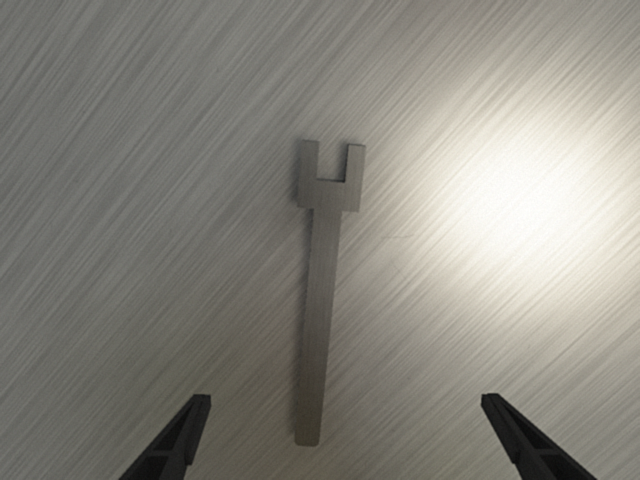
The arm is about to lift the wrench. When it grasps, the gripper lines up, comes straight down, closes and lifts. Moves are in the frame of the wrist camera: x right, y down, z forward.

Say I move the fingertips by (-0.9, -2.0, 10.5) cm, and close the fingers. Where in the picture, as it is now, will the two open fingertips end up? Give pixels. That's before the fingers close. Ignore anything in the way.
(237, 295) and (397, 295)

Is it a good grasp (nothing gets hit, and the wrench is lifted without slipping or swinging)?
No.

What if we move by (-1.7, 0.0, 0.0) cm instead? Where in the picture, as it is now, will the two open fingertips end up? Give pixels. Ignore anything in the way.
(153, 400) and (423, 399)

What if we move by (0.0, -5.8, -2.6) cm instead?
(189, 198) and (513, 198)

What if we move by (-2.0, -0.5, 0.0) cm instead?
(145, 381) and (414, 380)

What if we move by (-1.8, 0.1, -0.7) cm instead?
(143, 413) and (426, 412)
